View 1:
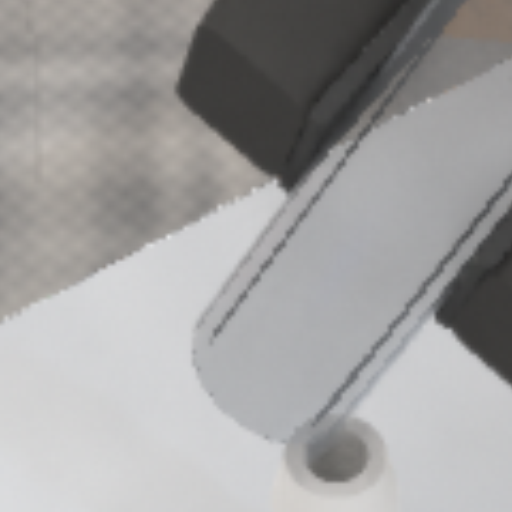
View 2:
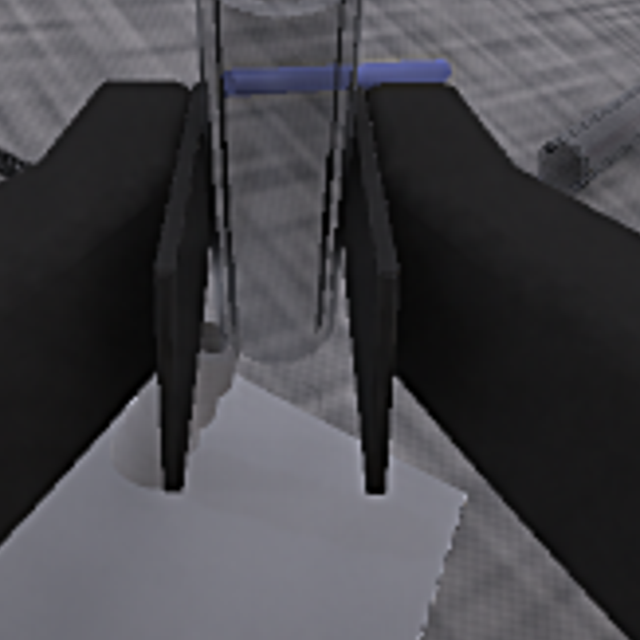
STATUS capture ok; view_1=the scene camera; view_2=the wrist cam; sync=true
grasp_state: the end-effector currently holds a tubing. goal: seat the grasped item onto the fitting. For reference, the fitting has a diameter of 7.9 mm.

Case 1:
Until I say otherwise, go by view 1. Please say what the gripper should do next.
Tilt the tubing's tail end 25° to the left, pivoting on its bottom. Move the tubing 4 mm to the right and 3 mm nearer to the camera. Then guide it straight on.
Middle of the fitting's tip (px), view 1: [335, 455]
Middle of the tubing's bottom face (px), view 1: [272, 370]
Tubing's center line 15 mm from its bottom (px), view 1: [384, 225]
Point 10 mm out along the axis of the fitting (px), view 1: [336, 356]
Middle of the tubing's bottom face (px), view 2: [276, 313]
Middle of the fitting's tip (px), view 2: [209, 337]
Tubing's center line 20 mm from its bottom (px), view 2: [277, 183]
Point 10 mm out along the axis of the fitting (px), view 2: [246, 263]
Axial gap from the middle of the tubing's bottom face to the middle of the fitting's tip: 5 mm
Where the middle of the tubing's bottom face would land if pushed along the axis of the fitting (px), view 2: [256, 348]
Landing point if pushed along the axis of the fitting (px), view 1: [273, 420]
